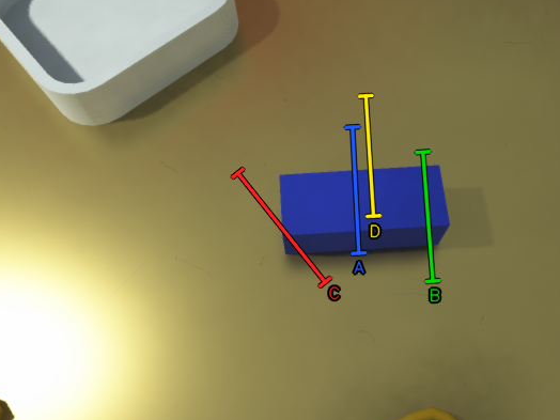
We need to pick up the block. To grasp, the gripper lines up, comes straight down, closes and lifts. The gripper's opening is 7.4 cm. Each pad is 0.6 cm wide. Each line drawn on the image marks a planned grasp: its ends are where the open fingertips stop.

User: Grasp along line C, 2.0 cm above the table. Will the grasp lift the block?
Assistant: No
